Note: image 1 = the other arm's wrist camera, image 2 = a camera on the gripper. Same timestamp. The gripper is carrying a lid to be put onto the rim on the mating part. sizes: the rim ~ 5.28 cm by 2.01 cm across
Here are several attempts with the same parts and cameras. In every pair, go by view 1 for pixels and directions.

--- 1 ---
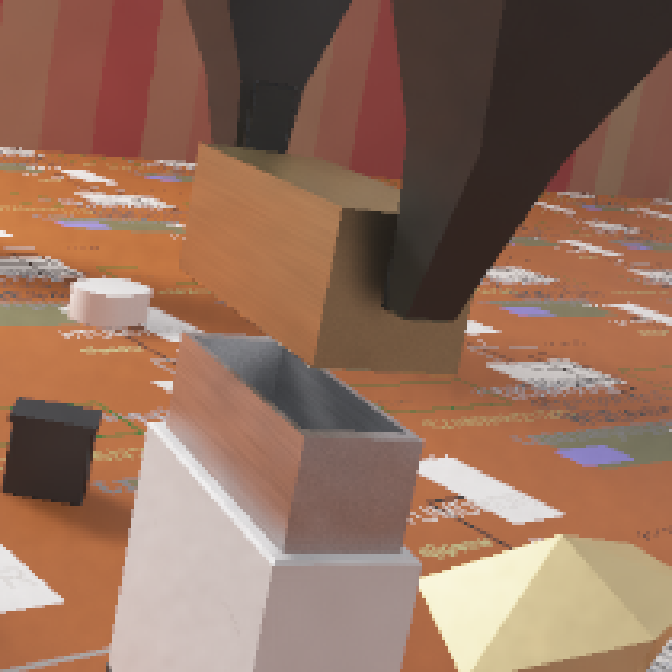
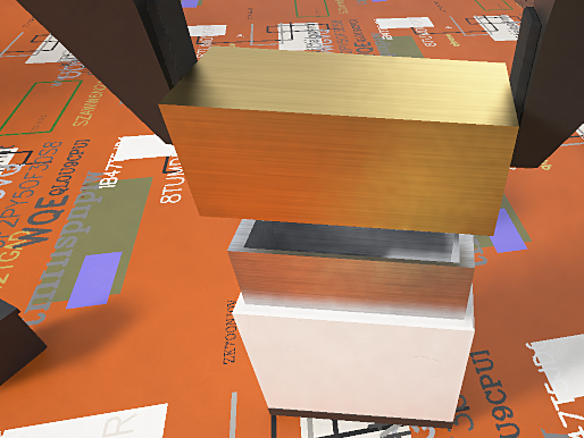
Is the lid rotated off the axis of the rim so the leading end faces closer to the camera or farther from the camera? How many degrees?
0 deg

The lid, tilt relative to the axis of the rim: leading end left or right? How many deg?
0 deg

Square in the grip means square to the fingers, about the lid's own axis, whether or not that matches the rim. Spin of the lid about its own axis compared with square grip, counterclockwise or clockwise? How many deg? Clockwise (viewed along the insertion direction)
0 deg

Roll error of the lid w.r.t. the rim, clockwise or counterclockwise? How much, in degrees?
0 deg

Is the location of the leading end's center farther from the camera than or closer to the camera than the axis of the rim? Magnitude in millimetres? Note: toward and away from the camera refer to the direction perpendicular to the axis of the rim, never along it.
0.0 mm
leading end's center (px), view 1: (303, 318)
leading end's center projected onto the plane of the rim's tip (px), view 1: (291, 380)
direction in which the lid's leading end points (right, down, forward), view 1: [-0.17, 0.97, 0.17]

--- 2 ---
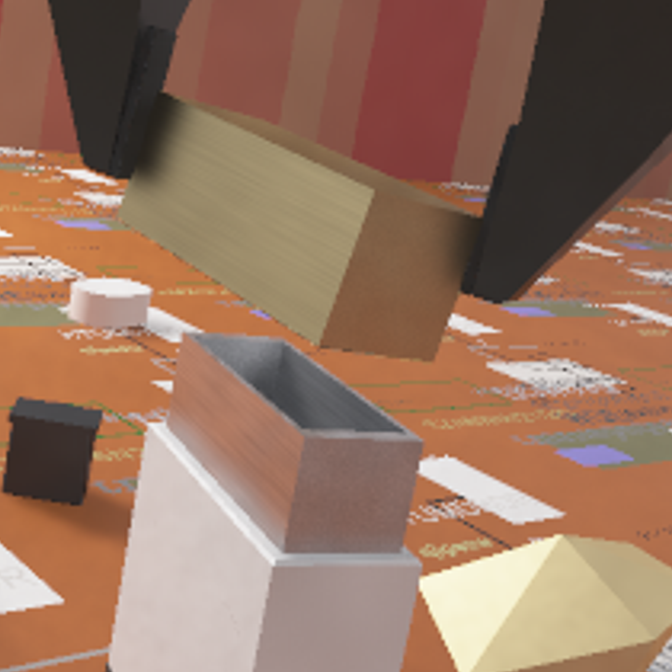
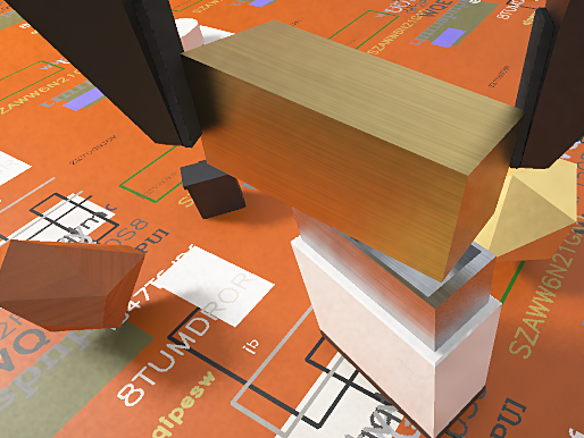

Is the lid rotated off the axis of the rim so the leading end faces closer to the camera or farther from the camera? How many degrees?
closer, 1 deg

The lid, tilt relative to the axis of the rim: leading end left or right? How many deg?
left, 9 deg

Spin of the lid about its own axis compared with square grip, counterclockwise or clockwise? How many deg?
clockwise, 27 deg

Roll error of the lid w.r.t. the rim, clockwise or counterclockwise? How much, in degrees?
counterclockwise, 14 deg

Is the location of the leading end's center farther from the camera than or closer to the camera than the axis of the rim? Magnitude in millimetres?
closer, 3.2 mm
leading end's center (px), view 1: (263, 286)
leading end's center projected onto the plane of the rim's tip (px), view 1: (247, 377)
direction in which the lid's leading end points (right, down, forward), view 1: [-0.32, 0.93, 0.16]

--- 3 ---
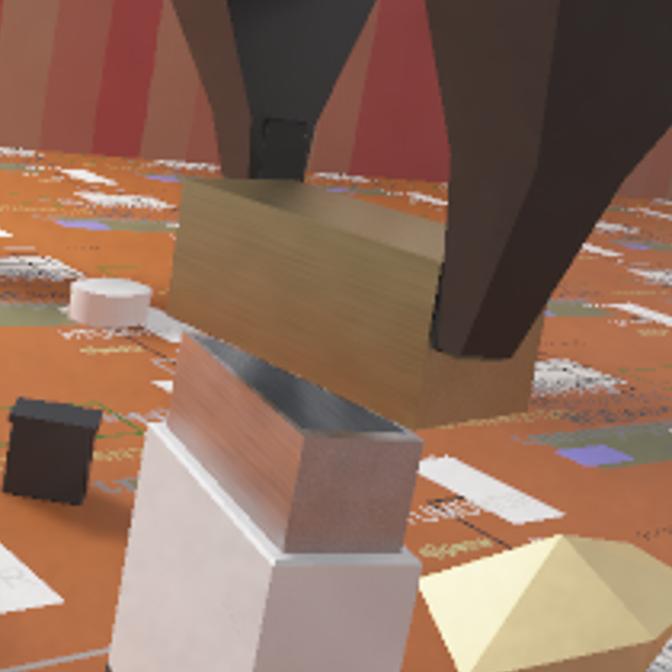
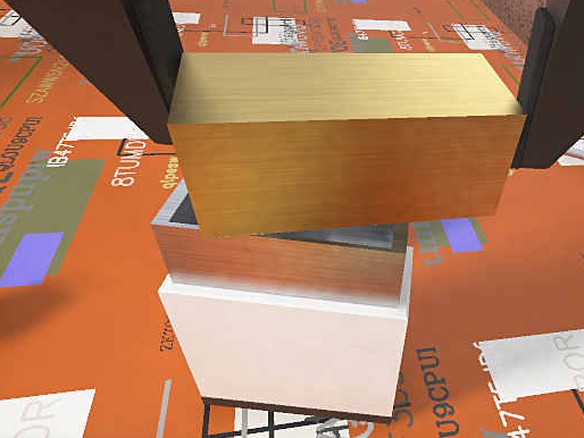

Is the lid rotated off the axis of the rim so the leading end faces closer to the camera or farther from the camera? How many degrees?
farther, 1 deg

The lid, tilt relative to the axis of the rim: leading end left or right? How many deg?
right, 2 deg

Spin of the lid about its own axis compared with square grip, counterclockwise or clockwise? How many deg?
counterclockwise, 17 deg

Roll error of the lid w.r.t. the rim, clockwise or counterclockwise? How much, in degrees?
counterclockwise, 17 deg

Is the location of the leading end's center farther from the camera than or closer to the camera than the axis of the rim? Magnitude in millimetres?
closer, 11.7 mm
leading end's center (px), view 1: (333, 361)
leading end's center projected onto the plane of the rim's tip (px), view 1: (325, 407)
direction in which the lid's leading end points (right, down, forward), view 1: [-0.13, 0.97, 0.19]

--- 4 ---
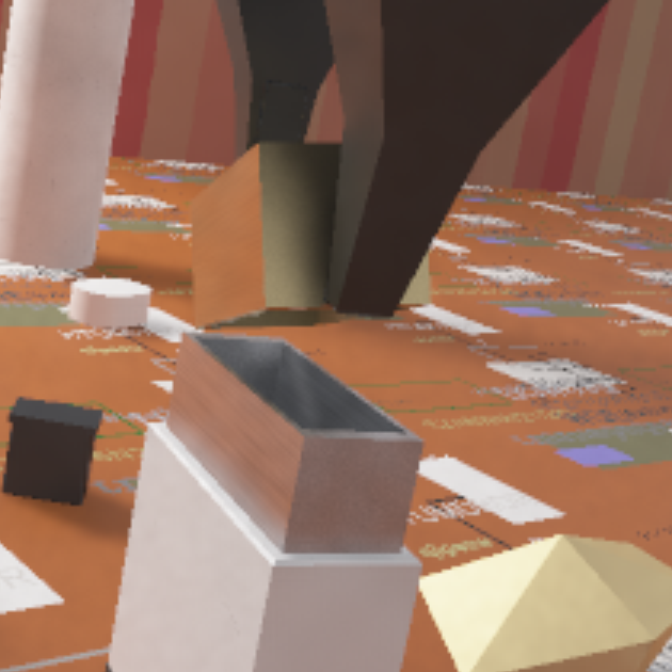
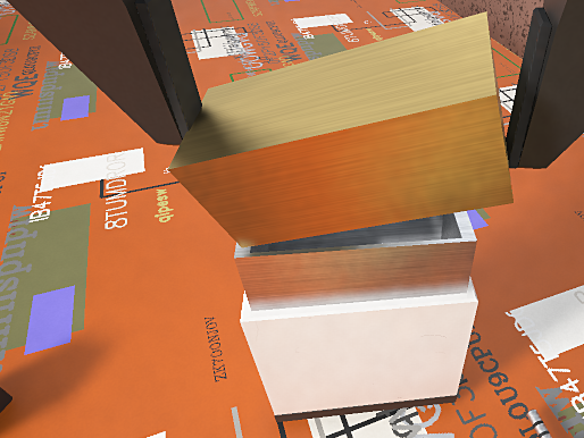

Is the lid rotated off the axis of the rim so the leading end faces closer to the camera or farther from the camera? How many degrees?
closer, 15 deg

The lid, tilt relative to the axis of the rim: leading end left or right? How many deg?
right, 13 deg

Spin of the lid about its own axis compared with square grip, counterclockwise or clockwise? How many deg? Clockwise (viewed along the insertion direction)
counterclockwise, 1 deg

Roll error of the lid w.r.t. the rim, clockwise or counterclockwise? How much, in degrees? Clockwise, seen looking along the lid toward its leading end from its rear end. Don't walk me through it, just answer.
clockwise, 12 deg

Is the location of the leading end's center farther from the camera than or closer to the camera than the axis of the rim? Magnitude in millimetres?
closer, 4.6 mm
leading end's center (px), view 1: (298, 319)
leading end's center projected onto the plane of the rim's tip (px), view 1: (285, 387)
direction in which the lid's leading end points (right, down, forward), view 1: [0.04, 0.99, -0.11]
